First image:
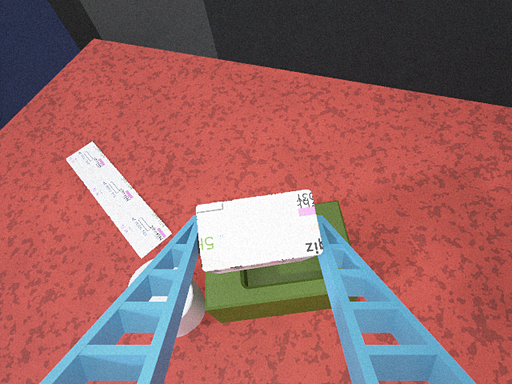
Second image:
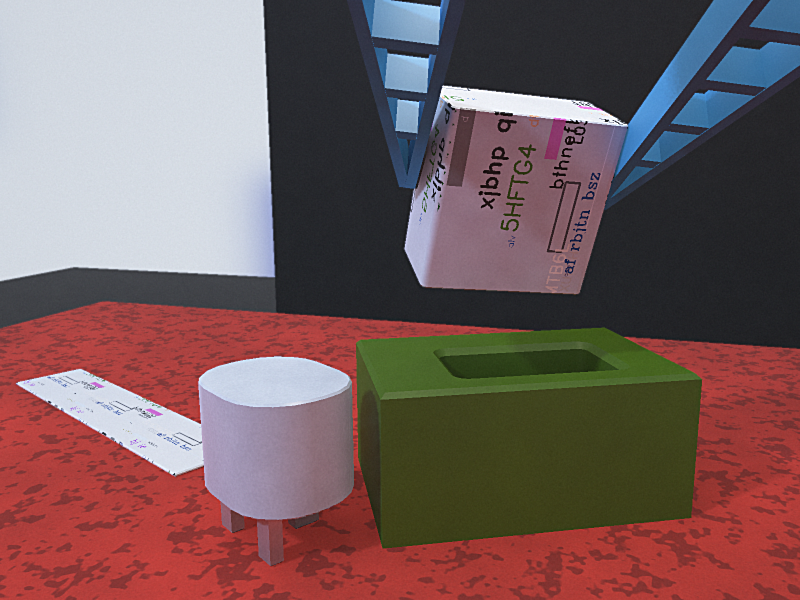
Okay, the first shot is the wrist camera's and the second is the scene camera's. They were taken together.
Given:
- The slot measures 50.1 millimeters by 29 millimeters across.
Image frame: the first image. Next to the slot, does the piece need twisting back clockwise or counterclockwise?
clockwise

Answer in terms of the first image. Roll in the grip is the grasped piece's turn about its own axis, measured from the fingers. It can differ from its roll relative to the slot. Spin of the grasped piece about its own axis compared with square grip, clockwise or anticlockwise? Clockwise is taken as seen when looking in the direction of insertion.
Anticlockwise

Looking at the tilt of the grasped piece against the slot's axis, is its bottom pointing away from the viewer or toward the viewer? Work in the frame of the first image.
Away

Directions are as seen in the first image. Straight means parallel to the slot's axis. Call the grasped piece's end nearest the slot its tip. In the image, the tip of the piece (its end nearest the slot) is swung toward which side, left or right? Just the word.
left

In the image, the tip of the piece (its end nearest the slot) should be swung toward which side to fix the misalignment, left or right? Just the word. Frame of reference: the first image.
right

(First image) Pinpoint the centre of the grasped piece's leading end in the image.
(257, 242)

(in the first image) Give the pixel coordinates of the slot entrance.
(282, 257)

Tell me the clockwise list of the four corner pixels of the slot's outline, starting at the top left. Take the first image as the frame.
(240, 241), (318, 230), (328, 274), (244, 286)

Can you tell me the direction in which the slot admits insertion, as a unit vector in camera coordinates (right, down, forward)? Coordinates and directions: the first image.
[0.12, 0.52, 0.85]

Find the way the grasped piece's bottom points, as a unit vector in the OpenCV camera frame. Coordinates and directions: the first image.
[-0.02, 0.26, 0.97]

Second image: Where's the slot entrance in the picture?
(527, 358)

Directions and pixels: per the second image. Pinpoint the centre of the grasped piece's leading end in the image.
(489, 270)

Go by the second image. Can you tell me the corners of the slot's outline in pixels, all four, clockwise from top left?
(437, 350), (584, 342), (626, 367), (460, 377)

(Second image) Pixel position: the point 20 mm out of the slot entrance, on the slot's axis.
(529, 294)

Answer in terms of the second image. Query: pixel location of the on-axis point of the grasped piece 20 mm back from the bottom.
(503, 207)

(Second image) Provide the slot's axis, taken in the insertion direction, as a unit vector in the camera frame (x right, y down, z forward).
[0.01, 0.98, 0.19]

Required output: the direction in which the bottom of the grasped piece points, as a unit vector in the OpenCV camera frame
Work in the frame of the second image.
[-0.14, 0.88, 0.46]

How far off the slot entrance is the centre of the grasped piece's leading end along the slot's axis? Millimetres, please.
28 mm

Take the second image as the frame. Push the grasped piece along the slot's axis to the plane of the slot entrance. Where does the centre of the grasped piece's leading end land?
(488, 360)

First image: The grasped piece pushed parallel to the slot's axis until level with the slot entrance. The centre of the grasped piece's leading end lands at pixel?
(262, 259)

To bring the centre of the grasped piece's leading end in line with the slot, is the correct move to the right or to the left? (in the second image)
Right

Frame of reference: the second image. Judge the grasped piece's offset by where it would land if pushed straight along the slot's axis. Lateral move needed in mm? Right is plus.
12 mm
